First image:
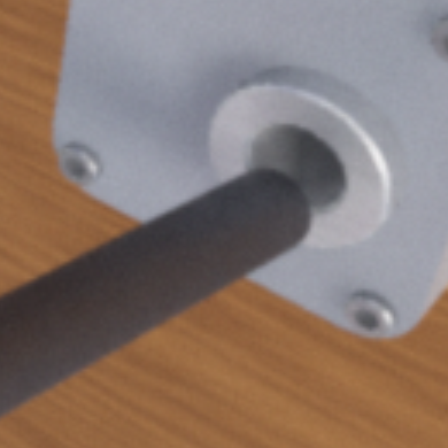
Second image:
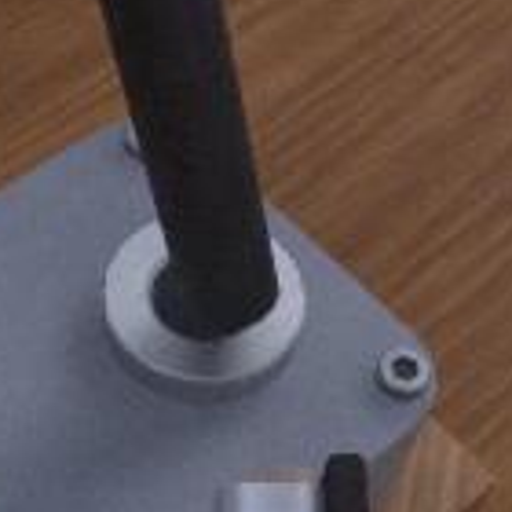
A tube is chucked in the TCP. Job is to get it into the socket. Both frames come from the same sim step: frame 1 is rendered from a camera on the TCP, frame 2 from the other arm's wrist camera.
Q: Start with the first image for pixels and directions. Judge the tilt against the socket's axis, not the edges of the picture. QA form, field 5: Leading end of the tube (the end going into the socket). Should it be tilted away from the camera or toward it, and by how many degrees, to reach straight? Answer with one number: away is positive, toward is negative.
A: -12°
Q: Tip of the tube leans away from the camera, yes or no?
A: Yes
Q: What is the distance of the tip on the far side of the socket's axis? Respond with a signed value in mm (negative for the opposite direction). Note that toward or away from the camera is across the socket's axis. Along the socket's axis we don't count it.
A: +3.8
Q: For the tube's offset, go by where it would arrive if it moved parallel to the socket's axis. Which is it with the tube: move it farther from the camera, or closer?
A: Move it closer to the camera, 3.8 mm.
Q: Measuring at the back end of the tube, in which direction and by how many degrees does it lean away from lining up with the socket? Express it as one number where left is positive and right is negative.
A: +10°
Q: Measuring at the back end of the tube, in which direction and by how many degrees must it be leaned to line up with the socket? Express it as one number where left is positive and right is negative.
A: -10°
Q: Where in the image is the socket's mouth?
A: (294,169)
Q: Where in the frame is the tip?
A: (269,209)
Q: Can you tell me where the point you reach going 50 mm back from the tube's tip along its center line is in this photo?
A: (25,341)
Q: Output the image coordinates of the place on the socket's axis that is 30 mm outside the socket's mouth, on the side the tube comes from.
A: (165,303)
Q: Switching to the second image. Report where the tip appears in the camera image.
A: (230,294)
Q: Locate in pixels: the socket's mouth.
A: (204,292)
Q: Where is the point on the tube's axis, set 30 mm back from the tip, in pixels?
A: (181,87)
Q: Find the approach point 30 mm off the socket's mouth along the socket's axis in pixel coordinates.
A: (228,117)
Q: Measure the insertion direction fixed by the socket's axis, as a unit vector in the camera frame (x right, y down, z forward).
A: [-0.06, 0.48, 0.87]
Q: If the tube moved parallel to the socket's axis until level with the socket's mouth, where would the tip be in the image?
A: (226,315)
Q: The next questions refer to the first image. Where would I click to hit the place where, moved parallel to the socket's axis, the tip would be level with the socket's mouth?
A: (286,191)
